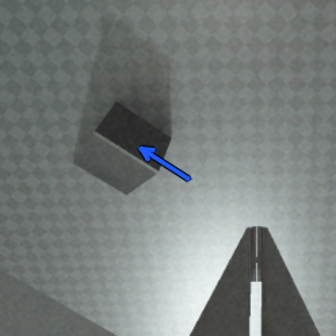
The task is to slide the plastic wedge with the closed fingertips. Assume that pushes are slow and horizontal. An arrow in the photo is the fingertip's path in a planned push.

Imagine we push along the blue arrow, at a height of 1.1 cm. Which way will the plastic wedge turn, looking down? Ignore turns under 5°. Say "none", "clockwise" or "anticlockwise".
anticlockwise
